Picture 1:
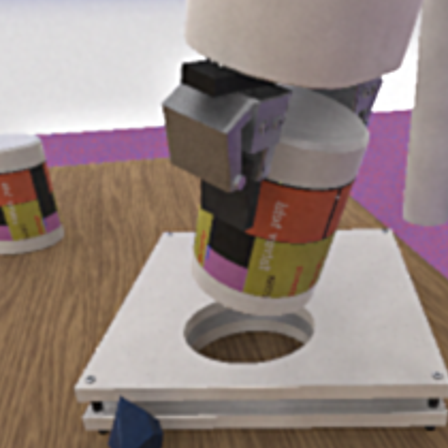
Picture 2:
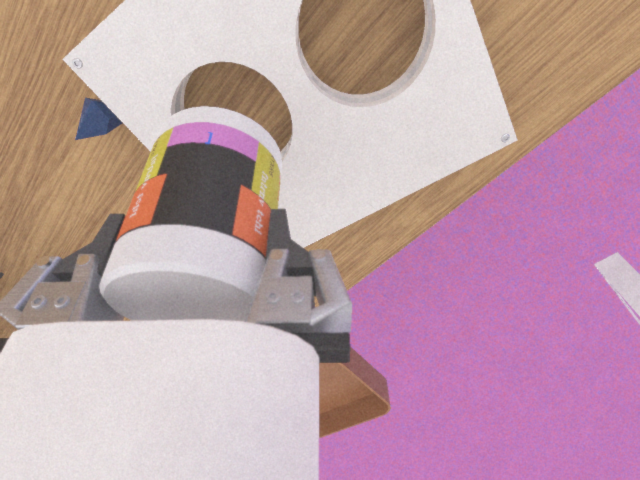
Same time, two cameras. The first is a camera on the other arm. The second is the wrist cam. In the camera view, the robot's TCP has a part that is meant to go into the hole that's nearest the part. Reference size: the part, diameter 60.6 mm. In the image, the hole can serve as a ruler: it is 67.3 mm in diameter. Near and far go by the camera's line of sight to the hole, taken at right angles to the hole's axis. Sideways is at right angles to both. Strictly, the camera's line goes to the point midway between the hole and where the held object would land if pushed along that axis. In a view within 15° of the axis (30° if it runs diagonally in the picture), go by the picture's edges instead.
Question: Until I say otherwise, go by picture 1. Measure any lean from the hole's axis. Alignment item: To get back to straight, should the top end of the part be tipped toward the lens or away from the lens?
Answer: The top end should be tipped 11.6° away from the lens.

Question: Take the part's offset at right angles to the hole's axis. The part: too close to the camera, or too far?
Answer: Too close

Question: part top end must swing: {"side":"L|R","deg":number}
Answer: {"side":"L","deg":14.6}

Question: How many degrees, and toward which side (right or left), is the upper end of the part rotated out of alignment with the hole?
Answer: 14.6° to the right

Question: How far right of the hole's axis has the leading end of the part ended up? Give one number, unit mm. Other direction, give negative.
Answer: 3.3

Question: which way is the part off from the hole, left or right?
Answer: right
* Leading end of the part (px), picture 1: (253, 276)
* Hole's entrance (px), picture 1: (249, 326)
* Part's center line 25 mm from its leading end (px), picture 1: (264, 233)
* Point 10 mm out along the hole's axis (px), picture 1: (248, 309)
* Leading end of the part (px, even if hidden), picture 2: (221, 156)
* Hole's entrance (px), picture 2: (232, 127)
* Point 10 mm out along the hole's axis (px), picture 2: (228, 133)
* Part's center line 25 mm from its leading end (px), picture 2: (213, 193)
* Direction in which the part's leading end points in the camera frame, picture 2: [0.01, -0.82, 0.57]
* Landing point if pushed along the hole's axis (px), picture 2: (233, 134)
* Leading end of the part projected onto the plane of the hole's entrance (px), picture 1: (256, 328)

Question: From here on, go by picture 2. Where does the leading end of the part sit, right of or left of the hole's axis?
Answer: Right

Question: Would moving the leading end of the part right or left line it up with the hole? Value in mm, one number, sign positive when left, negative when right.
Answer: 2.4

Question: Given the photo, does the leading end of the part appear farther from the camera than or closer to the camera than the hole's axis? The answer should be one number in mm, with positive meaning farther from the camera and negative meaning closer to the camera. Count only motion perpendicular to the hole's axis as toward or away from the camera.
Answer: 3.5

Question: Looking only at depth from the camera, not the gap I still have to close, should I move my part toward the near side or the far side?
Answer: Toward the near side.
